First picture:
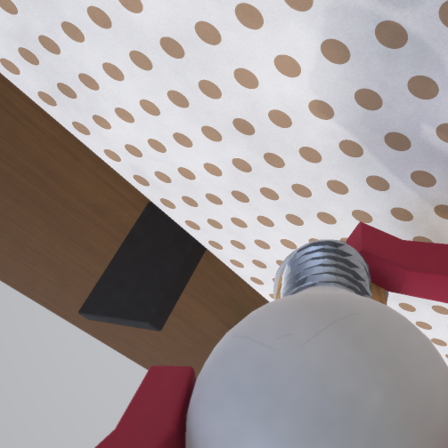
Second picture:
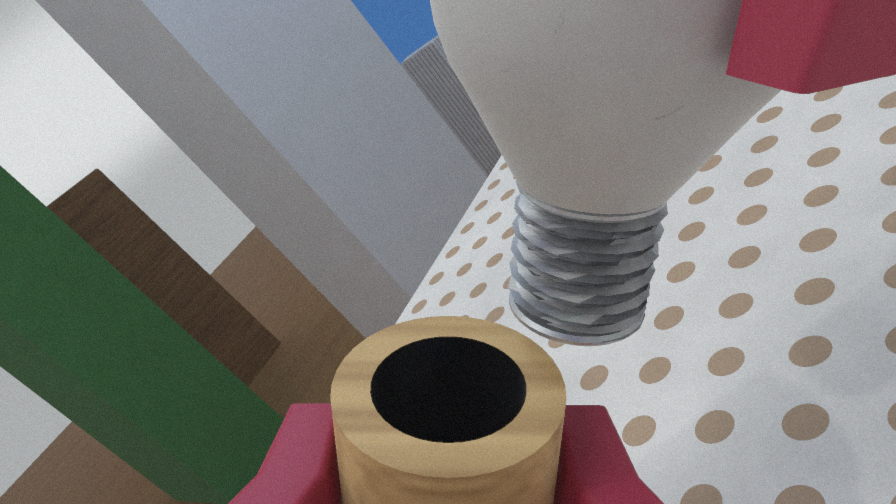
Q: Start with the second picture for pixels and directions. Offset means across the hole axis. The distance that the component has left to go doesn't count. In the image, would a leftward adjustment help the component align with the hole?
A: Yes
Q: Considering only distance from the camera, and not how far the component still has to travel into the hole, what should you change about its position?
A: Move it closer to the camera
